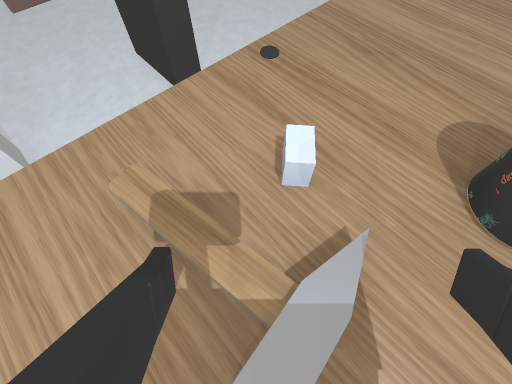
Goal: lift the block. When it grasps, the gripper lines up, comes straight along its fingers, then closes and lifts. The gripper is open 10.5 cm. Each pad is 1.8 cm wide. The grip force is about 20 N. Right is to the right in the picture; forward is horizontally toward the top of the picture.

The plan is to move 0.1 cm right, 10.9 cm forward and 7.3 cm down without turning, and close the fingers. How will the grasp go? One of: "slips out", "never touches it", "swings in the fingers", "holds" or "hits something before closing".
holds

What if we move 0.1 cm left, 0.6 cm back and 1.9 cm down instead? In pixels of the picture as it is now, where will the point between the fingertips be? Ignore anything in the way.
(305, 295)

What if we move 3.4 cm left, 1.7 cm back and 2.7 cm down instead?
(228, 326)

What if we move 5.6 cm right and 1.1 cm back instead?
(475, 304)

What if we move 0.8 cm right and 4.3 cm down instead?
(313, 290)

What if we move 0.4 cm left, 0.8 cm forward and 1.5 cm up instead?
(309, 236)

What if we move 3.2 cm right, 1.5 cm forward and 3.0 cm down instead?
(364, 254)

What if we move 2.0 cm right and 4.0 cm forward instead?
(349, 180)

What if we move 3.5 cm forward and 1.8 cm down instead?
(300, 207)
